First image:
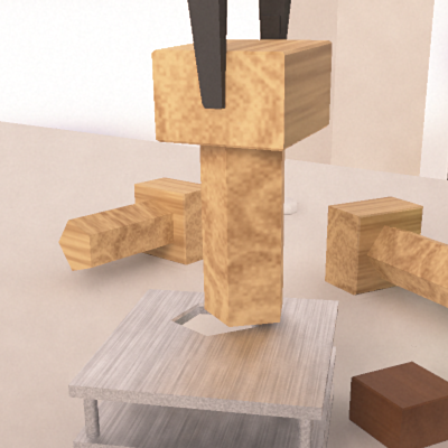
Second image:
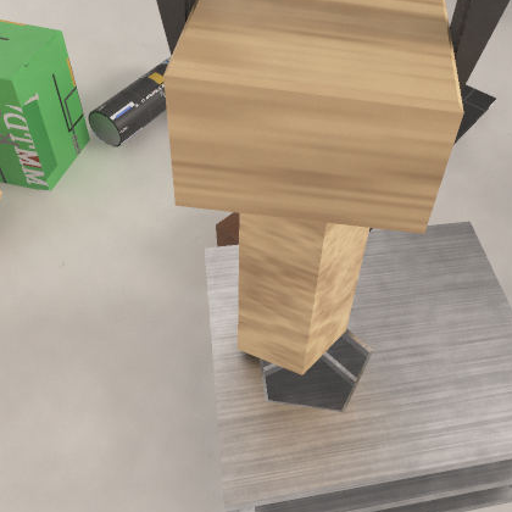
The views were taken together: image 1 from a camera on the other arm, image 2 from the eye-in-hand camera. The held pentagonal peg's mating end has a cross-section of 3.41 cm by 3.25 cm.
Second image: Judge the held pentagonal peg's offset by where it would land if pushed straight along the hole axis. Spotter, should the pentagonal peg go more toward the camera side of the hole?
Yes

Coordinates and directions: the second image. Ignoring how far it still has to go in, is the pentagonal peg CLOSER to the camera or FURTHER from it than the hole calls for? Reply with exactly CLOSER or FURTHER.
FURTHER

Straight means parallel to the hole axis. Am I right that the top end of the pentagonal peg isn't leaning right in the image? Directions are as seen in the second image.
No

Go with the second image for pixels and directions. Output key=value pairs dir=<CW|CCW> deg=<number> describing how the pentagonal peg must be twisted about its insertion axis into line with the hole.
dir=CCW deg=14

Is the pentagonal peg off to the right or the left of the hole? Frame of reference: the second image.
It's off to the left.
